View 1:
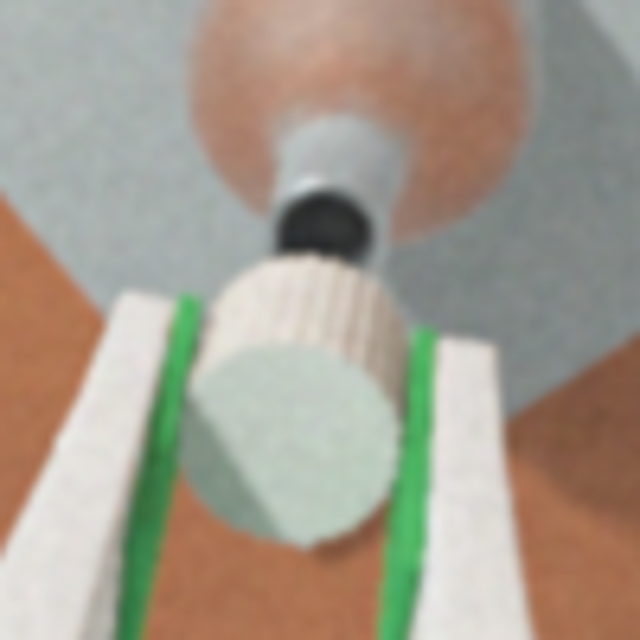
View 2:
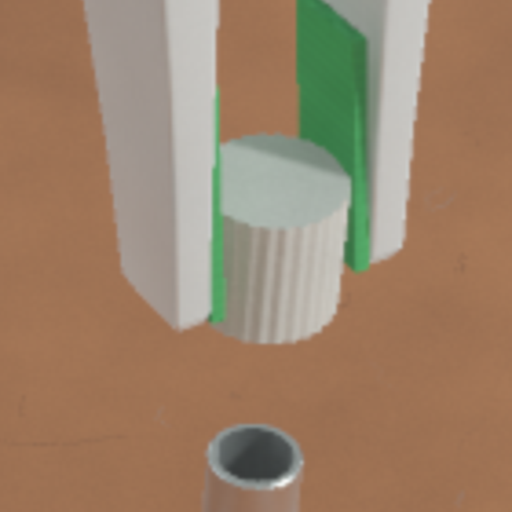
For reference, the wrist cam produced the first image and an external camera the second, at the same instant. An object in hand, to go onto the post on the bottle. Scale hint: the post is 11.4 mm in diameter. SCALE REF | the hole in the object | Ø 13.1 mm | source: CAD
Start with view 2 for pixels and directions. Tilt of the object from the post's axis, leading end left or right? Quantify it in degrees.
0 deg
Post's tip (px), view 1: (324, 240)
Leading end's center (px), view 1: (307, 353)
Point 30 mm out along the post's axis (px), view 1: (293, 374)
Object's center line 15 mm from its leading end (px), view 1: (289, 432)
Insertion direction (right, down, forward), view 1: [0.19, -0.37, 0.91]
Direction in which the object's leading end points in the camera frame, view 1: [0.19, -0.37, 0.91]
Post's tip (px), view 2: (255, 454)
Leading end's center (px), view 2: (263, 295)
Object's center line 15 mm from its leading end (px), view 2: (273, 194)
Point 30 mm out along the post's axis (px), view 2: (273, 261)
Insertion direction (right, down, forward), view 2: [-0.07, 0.81, 0.58]
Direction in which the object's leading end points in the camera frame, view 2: [-0.07, 0.81, 0.58]
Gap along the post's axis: 24.8 mm
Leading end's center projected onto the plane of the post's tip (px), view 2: (248, 454)
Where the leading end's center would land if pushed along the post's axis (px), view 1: (331, 245)
